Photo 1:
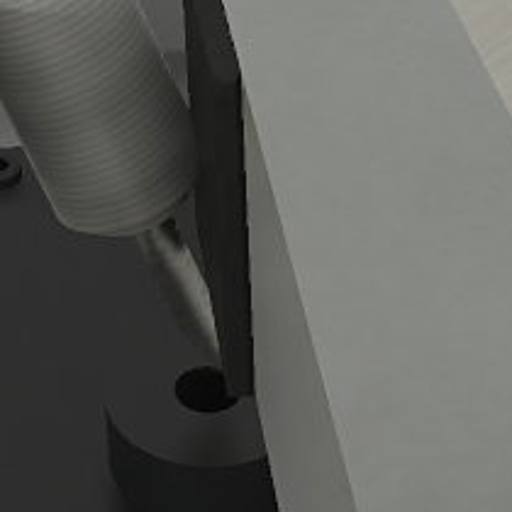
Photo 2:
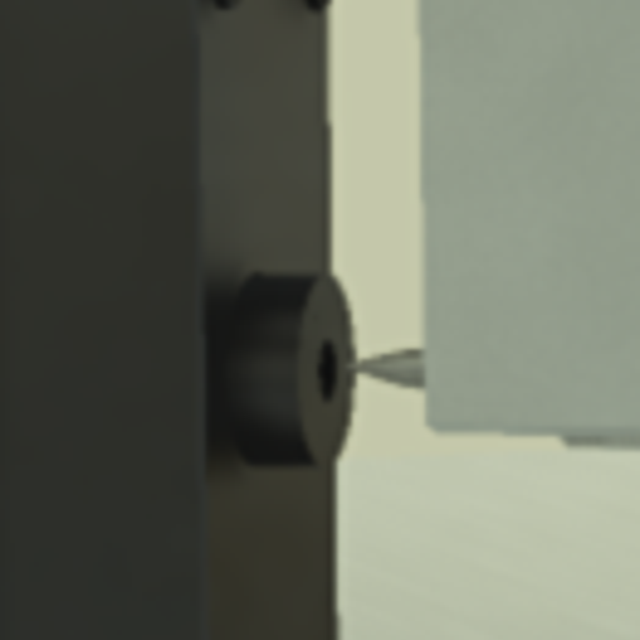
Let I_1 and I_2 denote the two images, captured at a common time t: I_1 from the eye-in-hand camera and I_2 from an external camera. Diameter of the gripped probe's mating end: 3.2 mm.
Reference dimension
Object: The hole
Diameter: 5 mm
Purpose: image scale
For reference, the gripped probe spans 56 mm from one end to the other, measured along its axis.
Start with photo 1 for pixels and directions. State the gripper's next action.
Swing the gripped probe's tail end 19° right, pivoting on its leading end. Shift the gripped probe 1 mm left. Then guide it straight in.
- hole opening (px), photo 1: [208, 389]
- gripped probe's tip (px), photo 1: [222, 370]
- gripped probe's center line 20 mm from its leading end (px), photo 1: [117, 151]
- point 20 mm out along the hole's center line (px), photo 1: [195, 162]
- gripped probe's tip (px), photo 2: [347, 366]
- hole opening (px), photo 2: [327, 370]
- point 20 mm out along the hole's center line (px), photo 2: [573, 373]
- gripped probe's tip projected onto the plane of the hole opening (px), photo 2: [323, 365]
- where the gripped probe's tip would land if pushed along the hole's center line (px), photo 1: [223, 392]
